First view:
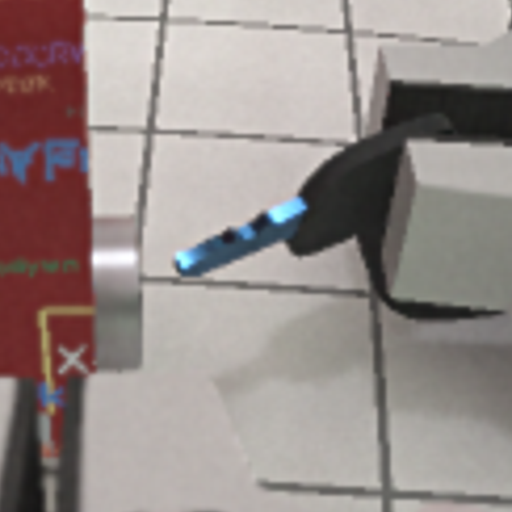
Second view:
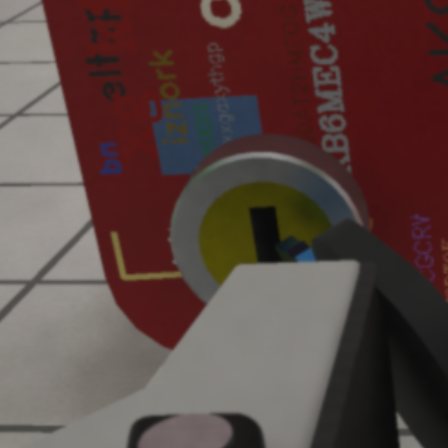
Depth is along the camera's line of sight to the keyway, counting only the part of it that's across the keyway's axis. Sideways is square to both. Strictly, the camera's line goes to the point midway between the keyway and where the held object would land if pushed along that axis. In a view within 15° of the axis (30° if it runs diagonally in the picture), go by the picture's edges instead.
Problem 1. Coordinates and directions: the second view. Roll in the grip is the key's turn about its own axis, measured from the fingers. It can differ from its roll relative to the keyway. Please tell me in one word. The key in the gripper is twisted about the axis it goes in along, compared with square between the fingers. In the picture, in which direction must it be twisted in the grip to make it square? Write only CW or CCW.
CW
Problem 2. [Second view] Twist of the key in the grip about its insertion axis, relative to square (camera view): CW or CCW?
CCW
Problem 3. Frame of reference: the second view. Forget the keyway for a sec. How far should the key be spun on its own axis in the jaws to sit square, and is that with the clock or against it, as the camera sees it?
19 degrees with the clock
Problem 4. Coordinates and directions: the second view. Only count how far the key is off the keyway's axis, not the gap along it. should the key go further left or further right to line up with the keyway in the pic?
further left
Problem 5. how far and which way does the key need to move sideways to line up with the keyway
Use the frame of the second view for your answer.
1.9 mm left
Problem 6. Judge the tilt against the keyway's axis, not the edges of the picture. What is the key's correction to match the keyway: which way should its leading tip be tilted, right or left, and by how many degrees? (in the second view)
Right, 25 degrees
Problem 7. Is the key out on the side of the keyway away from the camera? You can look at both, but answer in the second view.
No
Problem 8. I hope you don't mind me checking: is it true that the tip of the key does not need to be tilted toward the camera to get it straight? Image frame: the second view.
No
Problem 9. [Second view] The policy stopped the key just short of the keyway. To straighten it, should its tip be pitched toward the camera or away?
Its tip should be pitched toward the camera.
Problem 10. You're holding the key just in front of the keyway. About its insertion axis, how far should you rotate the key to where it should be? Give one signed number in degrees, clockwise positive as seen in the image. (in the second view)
+19°
